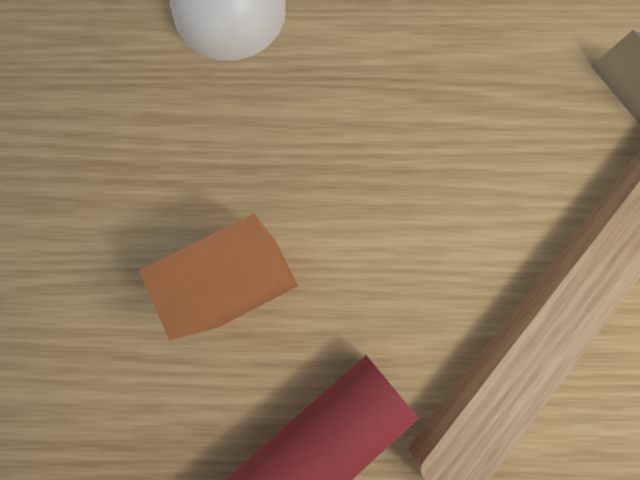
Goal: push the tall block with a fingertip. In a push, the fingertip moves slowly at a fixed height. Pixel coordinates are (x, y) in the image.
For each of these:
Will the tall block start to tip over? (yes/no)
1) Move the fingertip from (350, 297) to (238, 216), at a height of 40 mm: no
